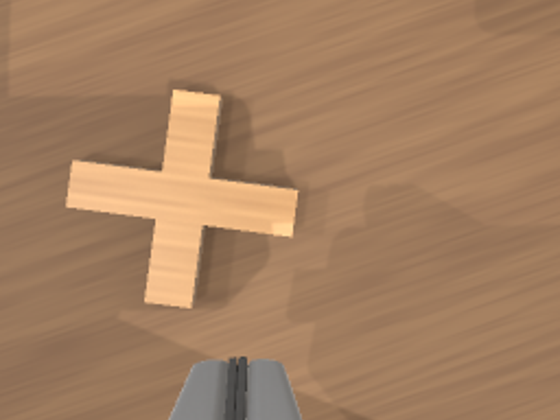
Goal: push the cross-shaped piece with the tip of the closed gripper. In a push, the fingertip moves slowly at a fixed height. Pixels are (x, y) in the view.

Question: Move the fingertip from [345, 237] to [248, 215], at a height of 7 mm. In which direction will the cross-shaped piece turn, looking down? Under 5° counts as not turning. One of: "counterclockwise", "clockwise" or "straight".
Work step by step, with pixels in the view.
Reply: In the view, it goes mostly left.
The center of mass is at [184, 197].
The push's line passes through the center of mass.
Pushing left, through the center of mass, slides it with almost no turn.
Answer: straight
